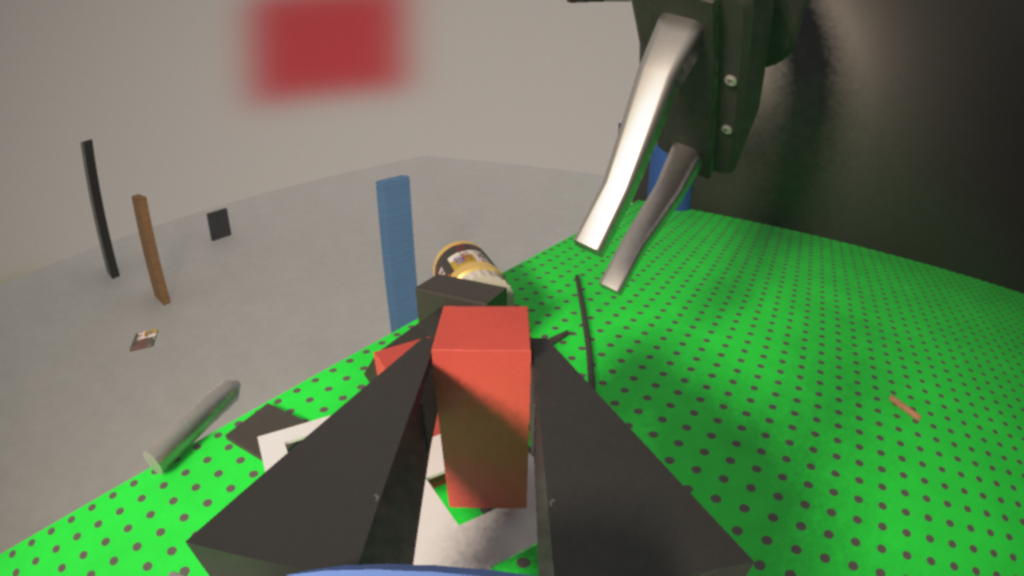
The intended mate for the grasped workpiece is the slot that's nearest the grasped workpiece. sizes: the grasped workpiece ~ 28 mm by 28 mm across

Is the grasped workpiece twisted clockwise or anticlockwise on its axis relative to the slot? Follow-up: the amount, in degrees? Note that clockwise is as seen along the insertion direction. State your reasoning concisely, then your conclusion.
Across its tip, its midline runs from (453, 480) to (525, 481)
Matched to the slot, that would run from (457, 494) to (519, 467)
So it's rolled about 33° clockwise
Answer: clockwise, 33°
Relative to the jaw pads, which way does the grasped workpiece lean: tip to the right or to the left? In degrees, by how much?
0°
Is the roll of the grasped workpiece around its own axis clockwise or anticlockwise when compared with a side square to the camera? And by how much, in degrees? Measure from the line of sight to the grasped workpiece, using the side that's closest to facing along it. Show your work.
Across its tip, its midline runs from (453, 480) to (525, 481)
Square to the camera, that would run from (452, 482) to (525, 479)
So it's rolled about 4° clockwise
Answer: clockwise, 4°
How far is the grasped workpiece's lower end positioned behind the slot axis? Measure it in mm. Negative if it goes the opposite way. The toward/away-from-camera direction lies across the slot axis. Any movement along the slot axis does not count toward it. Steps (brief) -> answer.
Tip at (489, 481), slot at (473, 487)
Gap along the axis ≈ 7.0 mm
Pushed straight in, it lands at (489, 492)
Its miss has a component of 6.5 px toward the viewer
Scale that way ≈ 1.83 px/mm
Offset = 6.5 / 1.83 = 3.6 mm
Answer: -3.6
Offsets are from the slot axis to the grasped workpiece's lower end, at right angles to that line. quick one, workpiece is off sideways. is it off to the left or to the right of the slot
to the right
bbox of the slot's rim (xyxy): [425, 453, 523, 525]
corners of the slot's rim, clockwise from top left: (425, 477), (486, 453), (523, 495), (458, 525)
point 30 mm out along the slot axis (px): (469, 431)
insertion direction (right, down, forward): [0.00, 0.91, 0.41]
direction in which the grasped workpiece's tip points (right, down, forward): [0.00, 0.91, 0.41]
